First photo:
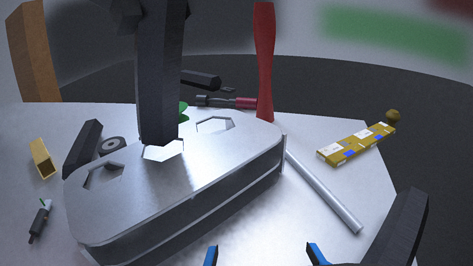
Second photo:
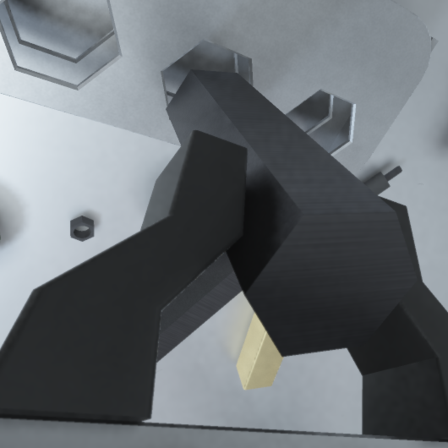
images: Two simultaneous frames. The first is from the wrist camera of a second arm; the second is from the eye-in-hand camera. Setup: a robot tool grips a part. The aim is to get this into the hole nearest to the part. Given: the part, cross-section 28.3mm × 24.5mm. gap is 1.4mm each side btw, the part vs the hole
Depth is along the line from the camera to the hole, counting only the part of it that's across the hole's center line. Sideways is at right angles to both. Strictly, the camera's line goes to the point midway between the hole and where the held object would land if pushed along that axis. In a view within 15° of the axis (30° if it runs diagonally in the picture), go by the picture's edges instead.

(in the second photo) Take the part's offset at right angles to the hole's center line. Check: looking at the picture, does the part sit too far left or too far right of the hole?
Too far left

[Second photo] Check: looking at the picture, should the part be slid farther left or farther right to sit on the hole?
Farther right

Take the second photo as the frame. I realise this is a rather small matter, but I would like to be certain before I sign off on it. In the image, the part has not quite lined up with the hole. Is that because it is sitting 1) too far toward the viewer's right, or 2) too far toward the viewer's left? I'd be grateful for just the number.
2

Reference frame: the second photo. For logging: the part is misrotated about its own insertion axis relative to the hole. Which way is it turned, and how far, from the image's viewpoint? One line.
counterclockwise 18 degrees

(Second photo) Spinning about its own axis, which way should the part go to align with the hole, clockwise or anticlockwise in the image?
It should go clockwise.

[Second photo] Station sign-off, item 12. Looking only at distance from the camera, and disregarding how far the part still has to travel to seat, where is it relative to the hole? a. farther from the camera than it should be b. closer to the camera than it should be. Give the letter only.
a

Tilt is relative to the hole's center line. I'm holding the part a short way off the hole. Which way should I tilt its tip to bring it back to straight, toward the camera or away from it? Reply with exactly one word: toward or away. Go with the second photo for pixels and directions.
toward

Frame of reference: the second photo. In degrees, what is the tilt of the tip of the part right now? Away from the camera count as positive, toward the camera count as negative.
+11°

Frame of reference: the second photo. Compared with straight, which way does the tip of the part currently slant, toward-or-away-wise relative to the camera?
Away from the camera
